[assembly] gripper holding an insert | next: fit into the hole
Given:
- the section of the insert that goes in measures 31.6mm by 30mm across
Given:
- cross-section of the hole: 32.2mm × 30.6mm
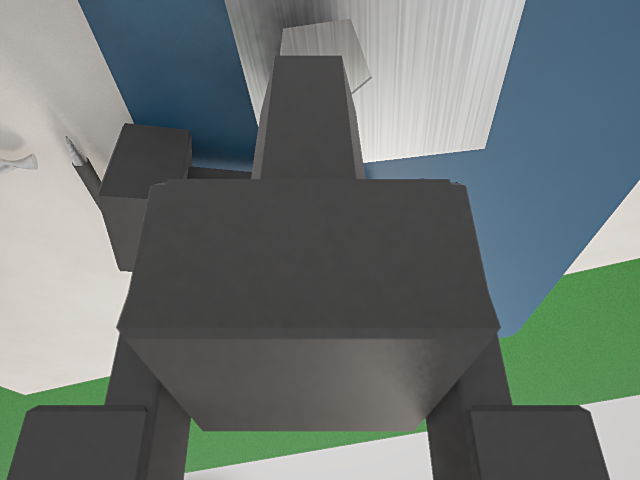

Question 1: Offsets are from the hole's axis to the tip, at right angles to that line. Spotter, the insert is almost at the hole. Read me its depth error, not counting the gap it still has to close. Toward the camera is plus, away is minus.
-5 mm
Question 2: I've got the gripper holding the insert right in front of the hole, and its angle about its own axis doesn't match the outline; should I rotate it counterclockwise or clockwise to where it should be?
Rotate it 7° counterclockwise.
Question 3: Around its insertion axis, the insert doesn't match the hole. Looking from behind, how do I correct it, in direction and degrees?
Counter-clockwise by 7°
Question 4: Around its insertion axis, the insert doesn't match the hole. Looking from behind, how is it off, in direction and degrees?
Clockwise by 7°
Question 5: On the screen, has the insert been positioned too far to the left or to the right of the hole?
It has been positioned too far to the left.
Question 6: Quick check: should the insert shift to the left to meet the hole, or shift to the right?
It should shift to the right.
